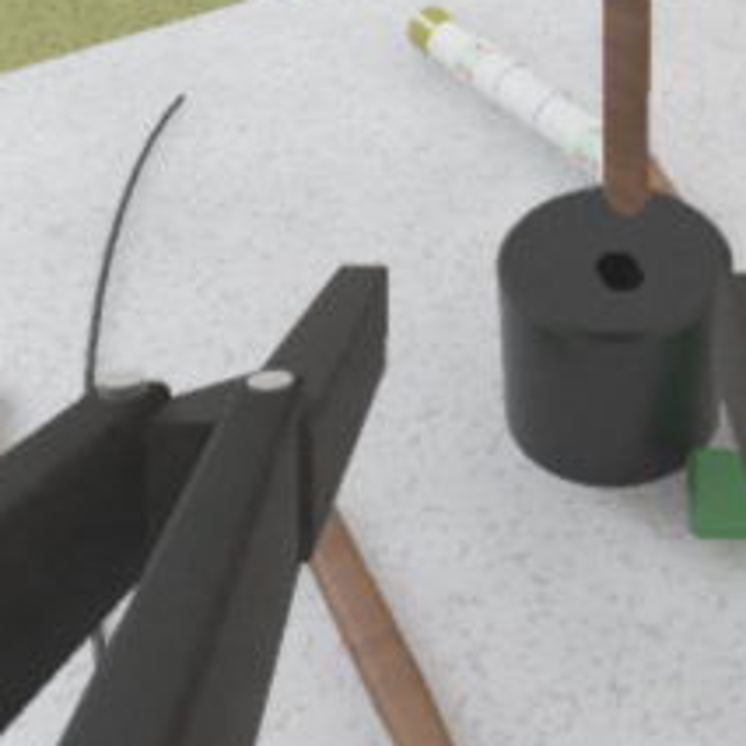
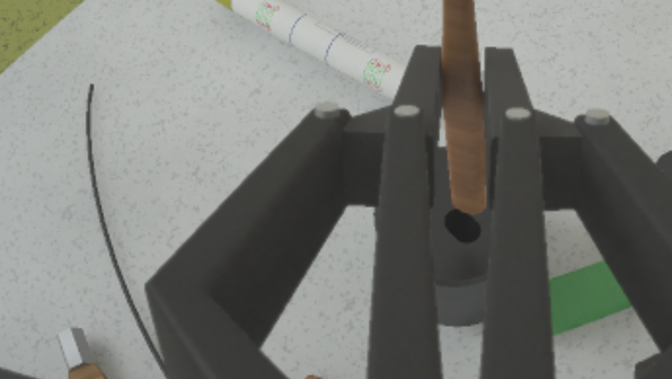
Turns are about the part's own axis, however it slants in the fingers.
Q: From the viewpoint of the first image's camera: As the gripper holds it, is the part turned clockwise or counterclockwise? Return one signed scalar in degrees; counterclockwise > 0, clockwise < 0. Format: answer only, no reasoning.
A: -20

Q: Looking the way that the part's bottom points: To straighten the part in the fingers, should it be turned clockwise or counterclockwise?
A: counterclockwise

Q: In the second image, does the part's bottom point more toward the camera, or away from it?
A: away

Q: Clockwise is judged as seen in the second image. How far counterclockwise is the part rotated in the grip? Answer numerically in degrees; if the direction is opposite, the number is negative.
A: -20

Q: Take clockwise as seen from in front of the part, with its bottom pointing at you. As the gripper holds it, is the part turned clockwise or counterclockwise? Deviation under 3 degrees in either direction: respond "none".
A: counterclockwise
